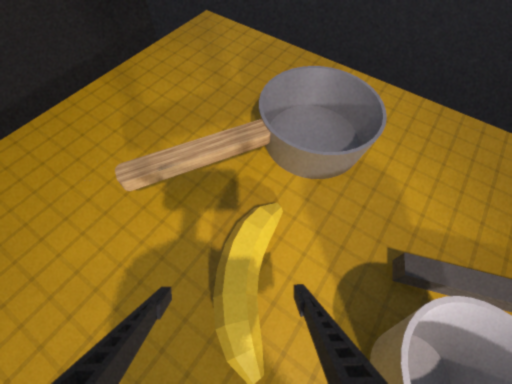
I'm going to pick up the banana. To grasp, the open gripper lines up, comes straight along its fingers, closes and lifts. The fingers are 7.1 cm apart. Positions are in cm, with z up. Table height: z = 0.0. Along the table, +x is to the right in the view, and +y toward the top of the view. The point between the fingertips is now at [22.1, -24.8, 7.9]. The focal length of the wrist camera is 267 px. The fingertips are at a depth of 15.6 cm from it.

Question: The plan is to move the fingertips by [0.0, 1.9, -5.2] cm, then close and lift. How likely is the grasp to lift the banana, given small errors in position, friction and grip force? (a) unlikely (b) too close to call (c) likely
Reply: b

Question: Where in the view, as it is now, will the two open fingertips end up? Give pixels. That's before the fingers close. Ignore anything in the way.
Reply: [192, 279] and [282, 278]

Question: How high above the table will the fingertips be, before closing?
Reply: 2.7 cm

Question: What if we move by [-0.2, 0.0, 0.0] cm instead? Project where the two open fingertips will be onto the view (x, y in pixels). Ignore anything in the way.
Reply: [168, 293] and [289, 291]

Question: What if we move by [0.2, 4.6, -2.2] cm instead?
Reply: [192, 232] and [287, 231]

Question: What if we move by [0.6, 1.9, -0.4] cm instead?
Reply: [188, 262] and [300, 260]

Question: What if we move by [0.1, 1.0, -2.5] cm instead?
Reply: [185, 283] and [288, 282]

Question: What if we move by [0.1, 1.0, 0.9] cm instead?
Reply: [171, 272] and [295, 270]

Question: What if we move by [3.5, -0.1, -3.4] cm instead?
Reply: [234, 303] and [336, 301]

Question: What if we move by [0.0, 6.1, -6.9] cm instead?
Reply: [201, 236] and [278, 235]

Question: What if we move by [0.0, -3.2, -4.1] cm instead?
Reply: [180, 355] and [288, 352]
